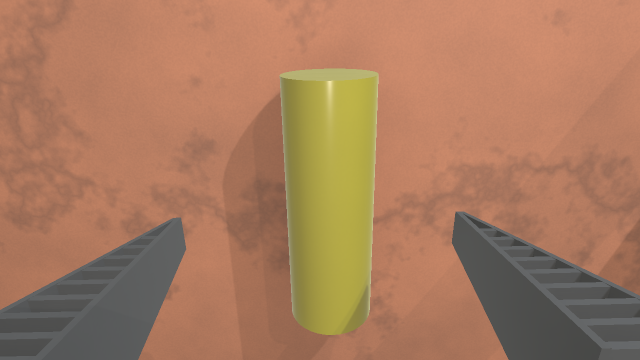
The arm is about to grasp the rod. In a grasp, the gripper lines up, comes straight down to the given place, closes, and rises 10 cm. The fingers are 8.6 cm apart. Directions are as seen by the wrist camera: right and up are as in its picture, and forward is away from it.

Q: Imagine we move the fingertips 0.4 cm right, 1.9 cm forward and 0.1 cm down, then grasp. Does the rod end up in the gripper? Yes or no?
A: No

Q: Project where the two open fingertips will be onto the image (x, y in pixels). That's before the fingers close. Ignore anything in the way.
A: (211, 229) and (445, 223)
